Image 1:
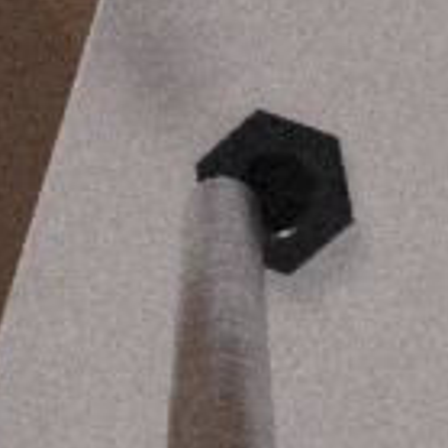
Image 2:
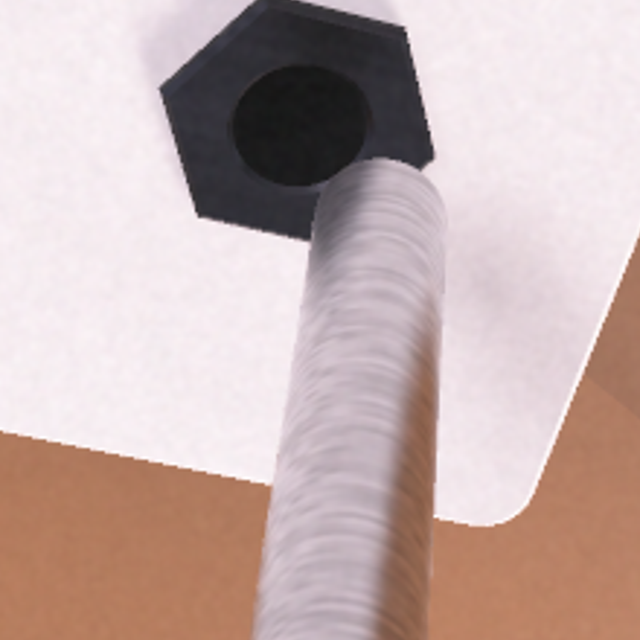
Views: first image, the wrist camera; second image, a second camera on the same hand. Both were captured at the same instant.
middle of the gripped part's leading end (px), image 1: [221, 215]
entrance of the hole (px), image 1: [272, 194]
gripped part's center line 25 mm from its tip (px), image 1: [221, 307]
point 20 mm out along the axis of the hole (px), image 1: [246, 225]
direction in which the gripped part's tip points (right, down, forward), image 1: [0.03, -0.38, 0.92]
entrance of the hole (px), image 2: [300, 129]
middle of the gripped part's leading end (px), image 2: [381, 222]
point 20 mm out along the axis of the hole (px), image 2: [334, 303]
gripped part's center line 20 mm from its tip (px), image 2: [366, 367]
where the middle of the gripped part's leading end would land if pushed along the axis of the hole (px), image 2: [357, 120]
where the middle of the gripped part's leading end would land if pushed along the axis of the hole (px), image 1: [239, 197]
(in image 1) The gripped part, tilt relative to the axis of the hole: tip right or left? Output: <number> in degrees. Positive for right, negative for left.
-8
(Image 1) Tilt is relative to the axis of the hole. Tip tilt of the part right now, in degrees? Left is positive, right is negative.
+8°
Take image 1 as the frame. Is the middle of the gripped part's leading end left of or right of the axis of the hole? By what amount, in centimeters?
0.3 cm left
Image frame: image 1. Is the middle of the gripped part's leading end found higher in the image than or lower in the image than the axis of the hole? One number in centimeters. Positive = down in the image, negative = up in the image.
0.0
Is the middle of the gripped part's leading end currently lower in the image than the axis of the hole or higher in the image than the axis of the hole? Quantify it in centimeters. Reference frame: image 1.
0.0 cm
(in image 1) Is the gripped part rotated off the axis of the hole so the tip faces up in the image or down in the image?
up
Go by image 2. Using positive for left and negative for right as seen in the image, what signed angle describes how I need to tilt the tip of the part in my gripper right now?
7°
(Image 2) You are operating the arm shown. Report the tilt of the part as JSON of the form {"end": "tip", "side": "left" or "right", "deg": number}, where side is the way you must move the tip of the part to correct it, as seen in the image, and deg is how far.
{"end": "tip", "side": "left", "deg": 7}
